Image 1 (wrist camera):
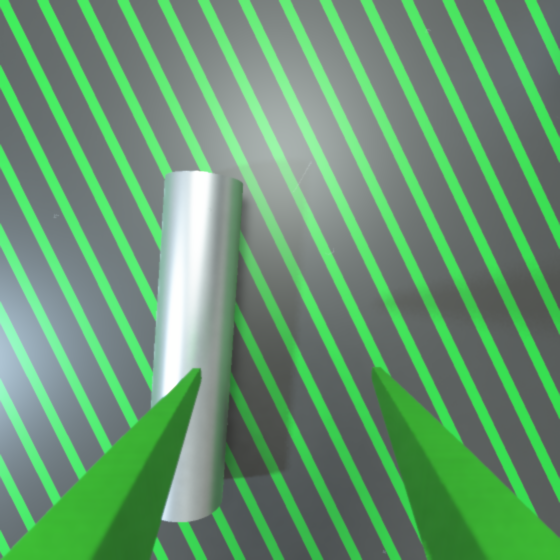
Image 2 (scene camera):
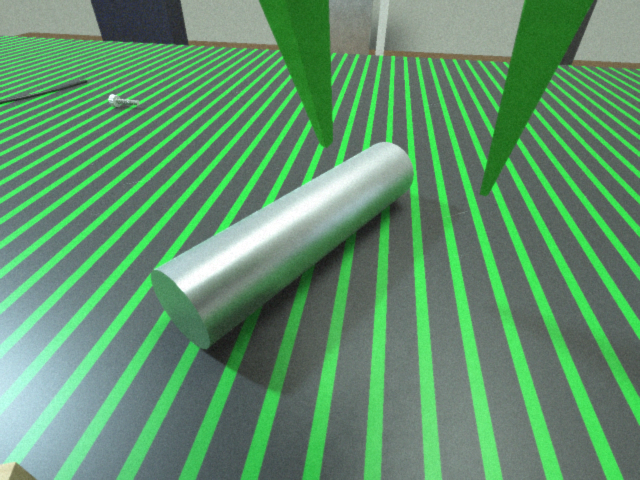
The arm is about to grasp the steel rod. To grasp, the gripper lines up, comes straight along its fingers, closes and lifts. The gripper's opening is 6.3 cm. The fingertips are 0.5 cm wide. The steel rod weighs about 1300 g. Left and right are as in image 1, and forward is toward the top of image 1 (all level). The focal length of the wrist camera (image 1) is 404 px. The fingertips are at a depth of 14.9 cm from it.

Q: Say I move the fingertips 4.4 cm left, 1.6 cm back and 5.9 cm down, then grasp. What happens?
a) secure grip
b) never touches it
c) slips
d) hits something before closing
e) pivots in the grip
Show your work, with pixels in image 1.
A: Open fingertips: (140, 375) and (261, 374)
Their height above the table: 0.7 cm
Way in: clear.
The fingers overlap it by 3.2 cm from their tips.
Width at the pads: 3.7 cm
Once gripped, the pads press on it head-on.
Weight: about 1300 g
Center of mass: (194, 341)
That's more twist than the pads can resist.
Answer: e

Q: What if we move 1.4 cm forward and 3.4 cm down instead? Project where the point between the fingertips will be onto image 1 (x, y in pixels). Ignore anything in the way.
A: (286, 322)
